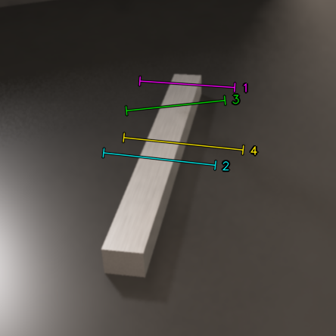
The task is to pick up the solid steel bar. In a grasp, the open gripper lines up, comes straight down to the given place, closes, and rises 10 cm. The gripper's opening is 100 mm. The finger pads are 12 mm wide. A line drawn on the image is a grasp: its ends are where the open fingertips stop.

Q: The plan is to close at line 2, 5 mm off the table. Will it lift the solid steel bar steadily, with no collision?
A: Yes.
